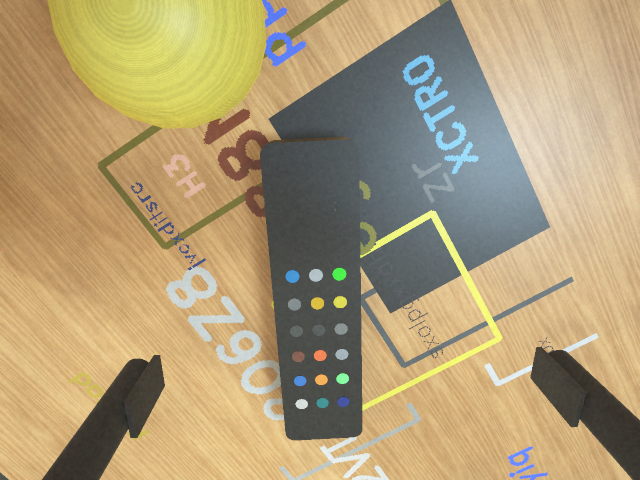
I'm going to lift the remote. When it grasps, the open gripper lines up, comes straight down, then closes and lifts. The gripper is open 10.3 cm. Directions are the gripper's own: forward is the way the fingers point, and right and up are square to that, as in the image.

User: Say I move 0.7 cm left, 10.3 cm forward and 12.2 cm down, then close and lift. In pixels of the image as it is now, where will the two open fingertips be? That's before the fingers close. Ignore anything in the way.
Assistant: (236, 430) and (400, 426)

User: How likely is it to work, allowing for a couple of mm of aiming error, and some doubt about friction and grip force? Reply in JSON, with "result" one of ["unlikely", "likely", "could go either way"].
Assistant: {"result": "unlikely"}

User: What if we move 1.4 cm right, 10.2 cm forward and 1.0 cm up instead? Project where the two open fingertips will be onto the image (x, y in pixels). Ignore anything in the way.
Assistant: (258, 229) and (456, 226)

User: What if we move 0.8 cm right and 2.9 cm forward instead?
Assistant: (216, 316) and (510, 311)

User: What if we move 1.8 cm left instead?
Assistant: (95, 371) and (467, 363)
